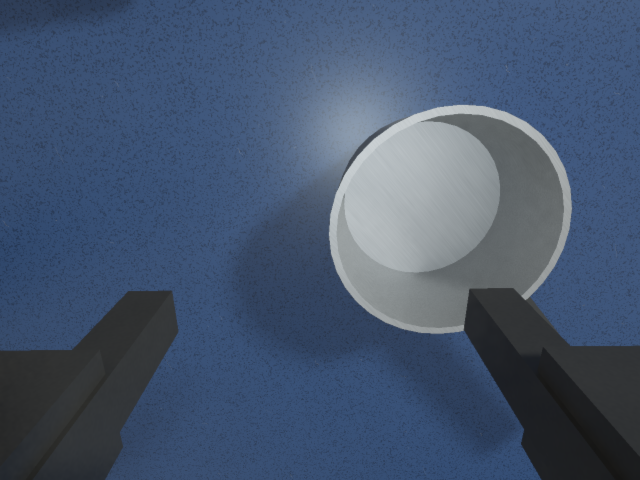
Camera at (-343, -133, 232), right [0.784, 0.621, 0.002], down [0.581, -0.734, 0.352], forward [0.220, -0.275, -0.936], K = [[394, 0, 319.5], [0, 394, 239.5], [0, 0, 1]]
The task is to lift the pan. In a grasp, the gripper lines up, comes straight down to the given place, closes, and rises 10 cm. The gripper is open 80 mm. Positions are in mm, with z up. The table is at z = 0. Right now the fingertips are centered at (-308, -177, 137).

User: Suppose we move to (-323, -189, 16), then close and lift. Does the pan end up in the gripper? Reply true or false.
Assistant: true
